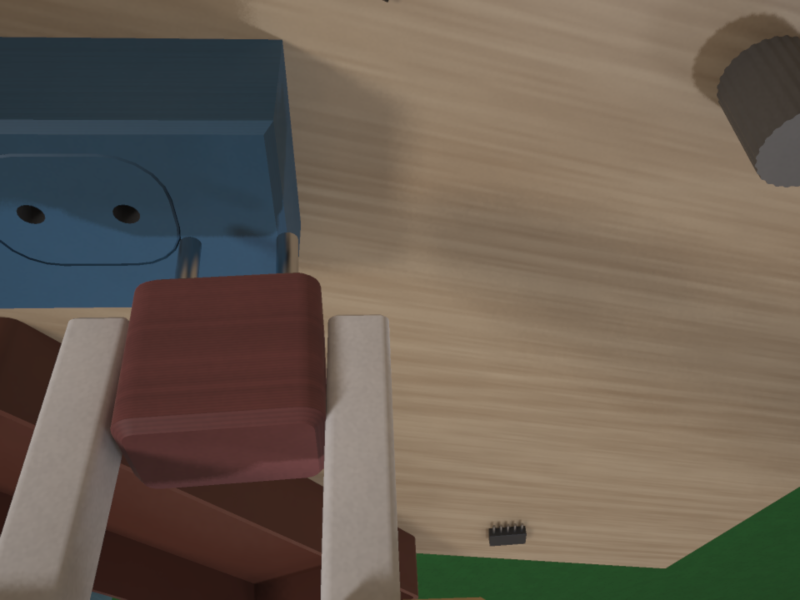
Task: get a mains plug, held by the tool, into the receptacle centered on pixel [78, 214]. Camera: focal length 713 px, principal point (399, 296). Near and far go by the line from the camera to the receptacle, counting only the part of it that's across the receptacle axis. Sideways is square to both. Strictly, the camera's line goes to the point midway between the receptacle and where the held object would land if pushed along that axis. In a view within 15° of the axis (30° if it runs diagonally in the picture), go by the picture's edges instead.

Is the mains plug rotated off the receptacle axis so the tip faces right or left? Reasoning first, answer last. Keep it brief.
Tip at (239, 240)
30 mm back along its center line: (231, 365)
If it were straight, that would be at (221, 365)
The difference has a component of 9.3 px right
At about 5.86 px/mm, that's 9.3 / 5.86 = 1.6 mm
Its back end leans asin(1.6 / 30) = 3° that way, so its tip points left
So: Left
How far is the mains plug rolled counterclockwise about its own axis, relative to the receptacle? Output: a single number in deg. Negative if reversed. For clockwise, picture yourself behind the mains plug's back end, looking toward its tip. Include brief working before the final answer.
Across its tip, its midline runs from (180, 243) to (297, 237)
Matched to the receptacle, that would run from (180, 243) to (297, 237)
So it's rolled about 0°
So: 0
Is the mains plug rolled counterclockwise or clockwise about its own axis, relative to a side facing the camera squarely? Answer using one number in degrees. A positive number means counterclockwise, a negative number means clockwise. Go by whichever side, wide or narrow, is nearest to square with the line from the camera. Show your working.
Across its tip, its midline runs from (180, 243) to (297, 237)
Square to the camera, that would run from (178, 236) to (297, 244)
So it's rolled about 10° counterclockwise
So: 10
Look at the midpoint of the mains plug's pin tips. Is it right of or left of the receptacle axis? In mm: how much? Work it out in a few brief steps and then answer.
Tip at (239, 240), receptacle at (78, 214)
Gap along the axis ≈ 7.2 mm
Pushed straight in, it lands at (242, 215)
Its miss has a component of 159.5 px right
Scale that way ≈ 5.18 px/mm
Offset = 159.5 / 5.18 = 30.8 mm
So: 30.8 mm right
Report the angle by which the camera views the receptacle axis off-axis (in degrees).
48
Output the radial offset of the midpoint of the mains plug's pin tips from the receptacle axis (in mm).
33.0
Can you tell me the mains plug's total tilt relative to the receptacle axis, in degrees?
3
